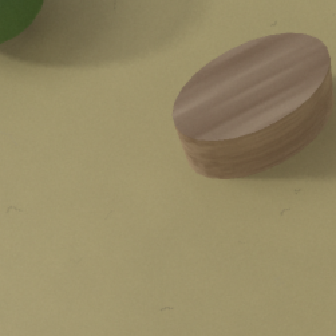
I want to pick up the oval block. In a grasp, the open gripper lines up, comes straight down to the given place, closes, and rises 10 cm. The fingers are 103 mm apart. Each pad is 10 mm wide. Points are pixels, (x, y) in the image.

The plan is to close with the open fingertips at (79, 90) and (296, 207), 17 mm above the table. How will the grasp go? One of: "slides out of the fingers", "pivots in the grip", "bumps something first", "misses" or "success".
slides out of the fingers
